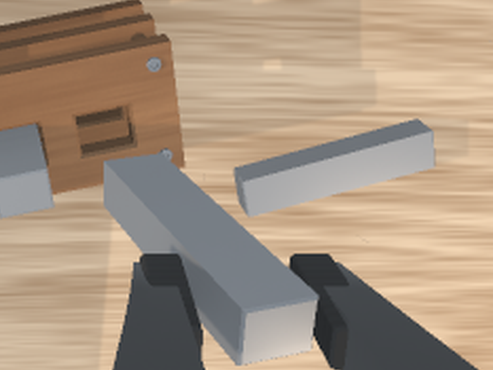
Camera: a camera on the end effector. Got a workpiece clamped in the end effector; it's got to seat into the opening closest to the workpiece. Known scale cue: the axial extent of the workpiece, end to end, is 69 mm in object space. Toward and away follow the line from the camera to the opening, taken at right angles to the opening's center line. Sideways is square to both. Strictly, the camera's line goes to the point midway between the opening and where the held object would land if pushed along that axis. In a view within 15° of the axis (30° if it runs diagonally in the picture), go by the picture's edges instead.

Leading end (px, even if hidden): [131, 178]
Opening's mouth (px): [105, 131]
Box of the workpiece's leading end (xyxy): [104, 154, 158, 201]
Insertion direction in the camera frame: [-0.12, -0.45, 0.89]
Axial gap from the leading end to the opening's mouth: 45 mm
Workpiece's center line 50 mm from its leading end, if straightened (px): [180, 292]
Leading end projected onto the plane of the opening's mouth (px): [102, 109]
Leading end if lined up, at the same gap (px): [134, 202]

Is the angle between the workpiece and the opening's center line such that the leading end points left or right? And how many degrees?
Left, 11°

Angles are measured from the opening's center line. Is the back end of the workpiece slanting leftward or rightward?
It slants rightward.

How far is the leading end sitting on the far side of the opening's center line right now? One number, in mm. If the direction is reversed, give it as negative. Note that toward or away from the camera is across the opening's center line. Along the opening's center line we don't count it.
-6

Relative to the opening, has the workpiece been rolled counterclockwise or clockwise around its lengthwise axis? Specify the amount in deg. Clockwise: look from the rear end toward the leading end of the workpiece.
Clockwise, 10°
